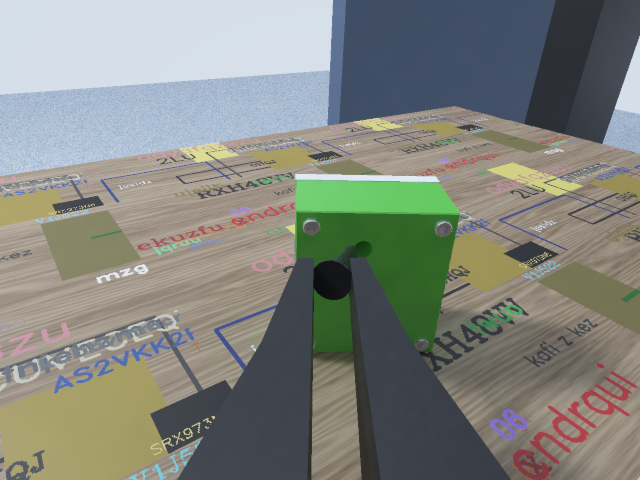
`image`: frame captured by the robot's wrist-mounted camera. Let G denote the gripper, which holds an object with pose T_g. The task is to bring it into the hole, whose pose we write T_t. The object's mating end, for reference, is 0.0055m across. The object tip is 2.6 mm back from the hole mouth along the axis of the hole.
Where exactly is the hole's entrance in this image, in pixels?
(363, 249)
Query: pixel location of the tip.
(355, 246)
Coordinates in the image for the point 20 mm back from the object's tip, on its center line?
(342, 265)
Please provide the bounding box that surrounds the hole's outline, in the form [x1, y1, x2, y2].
[353, 241, 372, 257]
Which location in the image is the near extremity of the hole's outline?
(361, 241)
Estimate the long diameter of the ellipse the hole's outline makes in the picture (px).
19 px
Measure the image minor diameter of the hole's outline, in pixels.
16 px
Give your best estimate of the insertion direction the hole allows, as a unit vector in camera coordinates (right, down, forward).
[-0.04, -0.48, 0.87]
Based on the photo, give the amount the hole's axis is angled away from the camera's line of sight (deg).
31°
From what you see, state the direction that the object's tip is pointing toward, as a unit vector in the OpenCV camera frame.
[0.28, -0.28, 0.92]
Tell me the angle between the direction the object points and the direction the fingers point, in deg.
22°
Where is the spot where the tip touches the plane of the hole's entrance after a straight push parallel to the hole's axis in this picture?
(354, 242)
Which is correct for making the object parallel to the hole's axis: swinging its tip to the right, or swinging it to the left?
left
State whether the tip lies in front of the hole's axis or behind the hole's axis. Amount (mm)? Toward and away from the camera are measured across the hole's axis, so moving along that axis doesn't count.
in front, 3.5 mm
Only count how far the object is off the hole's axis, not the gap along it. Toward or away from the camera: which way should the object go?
Away from the camera
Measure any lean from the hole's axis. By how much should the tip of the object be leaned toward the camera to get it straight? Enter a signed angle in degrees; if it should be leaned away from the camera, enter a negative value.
16°
